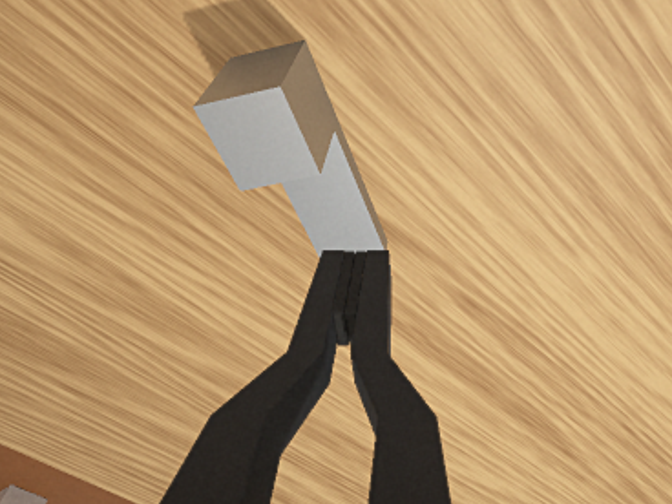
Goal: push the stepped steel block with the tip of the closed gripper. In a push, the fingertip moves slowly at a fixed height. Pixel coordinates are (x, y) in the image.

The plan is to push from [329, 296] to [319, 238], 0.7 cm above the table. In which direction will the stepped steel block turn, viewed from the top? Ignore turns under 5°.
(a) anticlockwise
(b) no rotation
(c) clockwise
b
